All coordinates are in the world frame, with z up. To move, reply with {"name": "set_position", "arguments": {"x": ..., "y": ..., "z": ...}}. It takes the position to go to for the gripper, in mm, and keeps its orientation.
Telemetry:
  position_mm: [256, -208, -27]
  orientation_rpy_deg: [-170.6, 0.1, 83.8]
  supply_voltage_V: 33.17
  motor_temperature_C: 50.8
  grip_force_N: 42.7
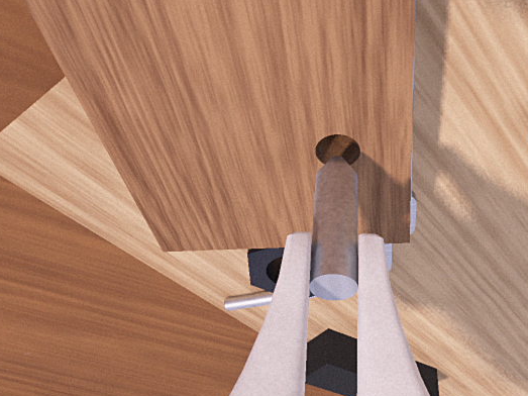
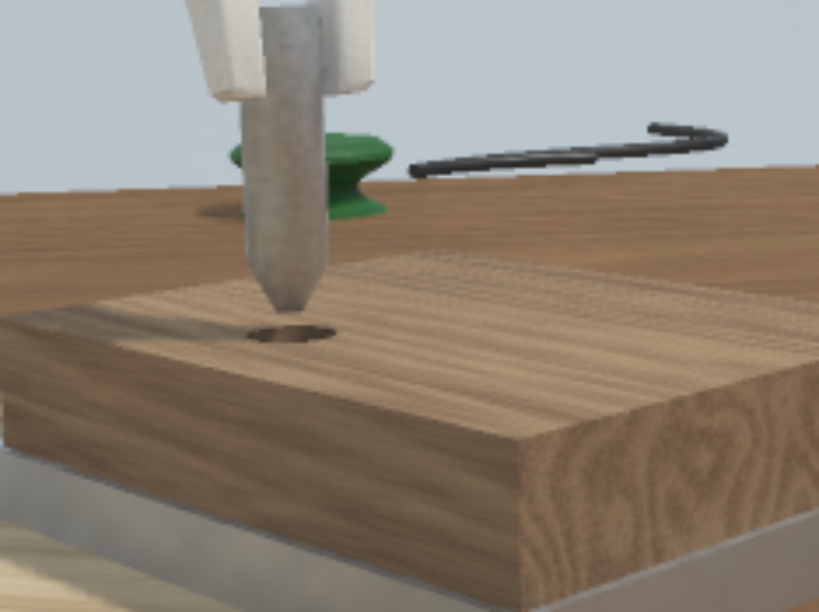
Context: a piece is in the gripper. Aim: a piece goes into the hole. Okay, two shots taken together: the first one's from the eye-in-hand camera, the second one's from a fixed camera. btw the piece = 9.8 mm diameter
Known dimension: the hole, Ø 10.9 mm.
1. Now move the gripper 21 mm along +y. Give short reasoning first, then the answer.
Now at [256, -208, -27]
Move by [0, 21, 0]
x: 256 + 0 = 256
y: -208 + 21 = -187
z: -27 + 0 = -27
Answer: {"name": "set_position", "arguments": {"x": 256, "y": -187, "z": -27}}
